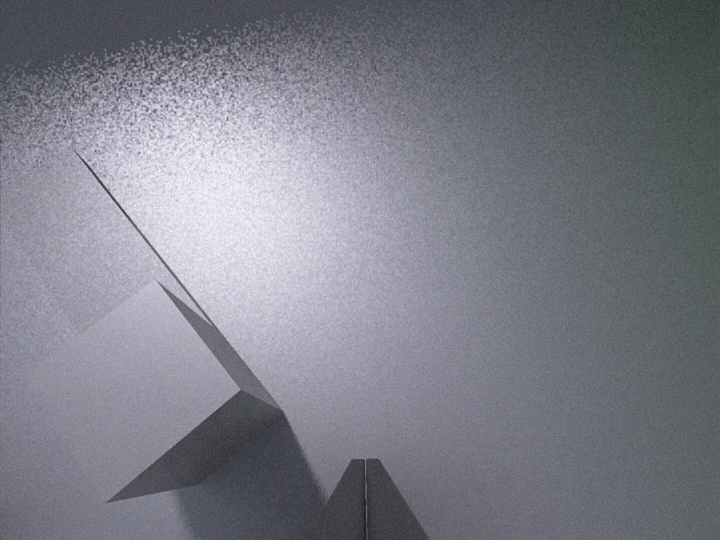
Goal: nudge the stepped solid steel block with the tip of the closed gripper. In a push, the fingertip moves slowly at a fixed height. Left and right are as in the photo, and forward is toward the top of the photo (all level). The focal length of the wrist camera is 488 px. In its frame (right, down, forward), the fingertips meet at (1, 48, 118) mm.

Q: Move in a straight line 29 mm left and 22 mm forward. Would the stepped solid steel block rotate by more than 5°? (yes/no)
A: no

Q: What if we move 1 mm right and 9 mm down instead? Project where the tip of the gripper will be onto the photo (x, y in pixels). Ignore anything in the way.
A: (368, 465)

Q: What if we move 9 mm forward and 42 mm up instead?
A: (365, 416)

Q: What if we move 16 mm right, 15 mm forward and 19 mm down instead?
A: (420, 409)

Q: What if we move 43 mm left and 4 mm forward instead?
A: (190, 449)
